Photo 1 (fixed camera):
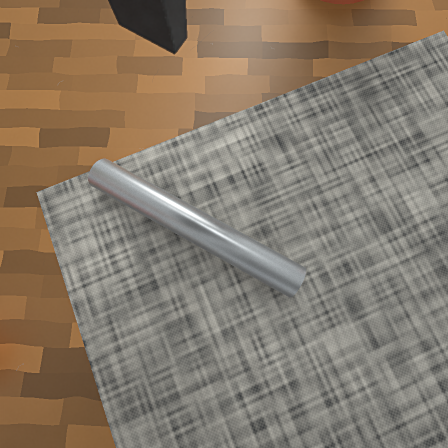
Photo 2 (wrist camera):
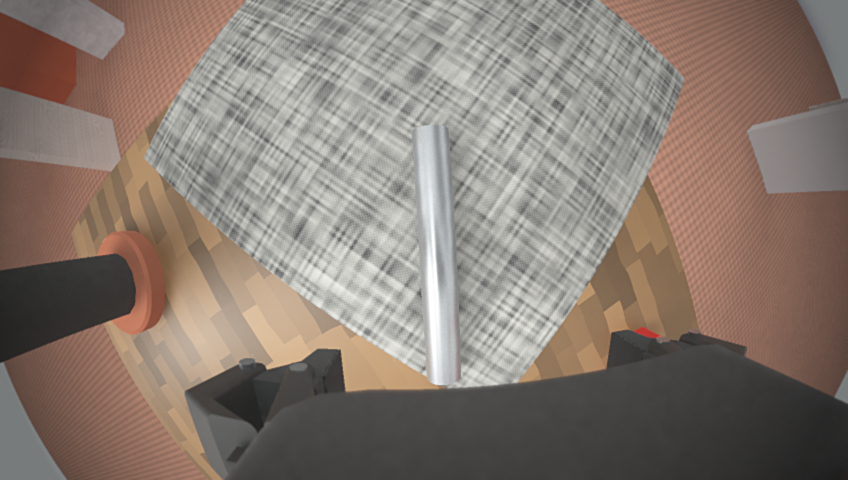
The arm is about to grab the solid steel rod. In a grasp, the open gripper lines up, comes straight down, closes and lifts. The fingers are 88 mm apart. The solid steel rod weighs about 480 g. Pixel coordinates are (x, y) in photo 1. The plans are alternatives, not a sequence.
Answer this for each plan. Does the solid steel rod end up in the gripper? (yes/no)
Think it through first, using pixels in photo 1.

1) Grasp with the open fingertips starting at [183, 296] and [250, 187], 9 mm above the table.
Way in: clear.
The fingers overlap it by 13 mm from their tips.
Width at the pads: 22 mm
Once gripped, the pads press on it head-on.
Weight: about 480 g
Center of mass: [194, 225], 19 mm horizontally from the middle of where it's gripped
The pads can hold that.
Answer: yes

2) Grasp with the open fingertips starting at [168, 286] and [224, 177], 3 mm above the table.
Way in: clear.
The fingers overlap it by 19 mm from their tips.
Width at the pads: 22 mm
Once gripped, the pads press on it head-on.
Weight: about 480 g
Center of mass: [194, 225], 2 mm horizontally from the middle of where it's gripped
The pads can hold that.
Answer: yes

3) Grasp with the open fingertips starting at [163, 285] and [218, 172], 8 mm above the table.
Way in: clear.
The fingers overlap it by 14 mm from their tips.
Width at the pads: 23 mm
Once gripped, the pads press on it head-on.
Weight: about 480 g
Center of mass: [194, 225], 2 mm horizontally from the middle of where it's gripped
The pads can hold that.
Answer: yes

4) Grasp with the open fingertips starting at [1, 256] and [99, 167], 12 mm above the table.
Way in: a finger hits the solid steel rod at [102, 171].
Answer: no

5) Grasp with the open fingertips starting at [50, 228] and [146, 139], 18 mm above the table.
Way in: clear.
The fingers overlap it by 5 mm from their tips.
They meet a corner or a slope.
That's too steep for friction to hold.
Answer: no
